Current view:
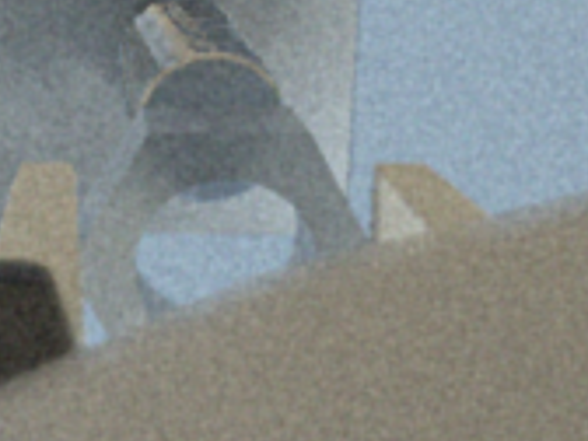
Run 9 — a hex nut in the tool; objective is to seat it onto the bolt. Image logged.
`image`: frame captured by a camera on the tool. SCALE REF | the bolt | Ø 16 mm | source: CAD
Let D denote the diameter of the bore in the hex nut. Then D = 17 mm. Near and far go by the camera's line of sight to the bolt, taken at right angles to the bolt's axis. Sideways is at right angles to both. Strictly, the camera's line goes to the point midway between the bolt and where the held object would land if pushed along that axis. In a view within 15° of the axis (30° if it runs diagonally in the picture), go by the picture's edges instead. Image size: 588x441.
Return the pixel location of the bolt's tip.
(211, 129)
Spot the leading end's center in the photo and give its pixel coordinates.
(212, 230)
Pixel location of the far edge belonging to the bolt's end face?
(236, 194)
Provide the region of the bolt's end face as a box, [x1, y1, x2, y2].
[139, 58, 284, 198]
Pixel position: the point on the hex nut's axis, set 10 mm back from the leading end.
(221, 257)
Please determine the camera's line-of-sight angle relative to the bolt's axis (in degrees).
15 degrees
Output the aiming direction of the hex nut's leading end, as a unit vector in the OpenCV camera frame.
[0.01, -0.27, 0.96]
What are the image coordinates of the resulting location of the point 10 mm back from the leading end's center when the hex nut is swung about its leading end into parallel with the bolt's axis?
(222, 260)
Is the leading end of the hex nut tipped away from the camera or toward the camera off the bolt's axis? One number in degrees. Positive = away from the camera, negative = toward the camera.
2
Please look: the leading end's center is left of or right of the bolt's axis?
Left
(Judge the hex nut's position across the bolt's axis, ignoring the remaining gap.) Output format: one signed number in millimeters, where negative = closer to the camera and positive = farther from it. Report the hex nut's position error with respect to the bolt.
9.7
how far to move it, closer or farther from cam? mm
closer, 9.7 mm
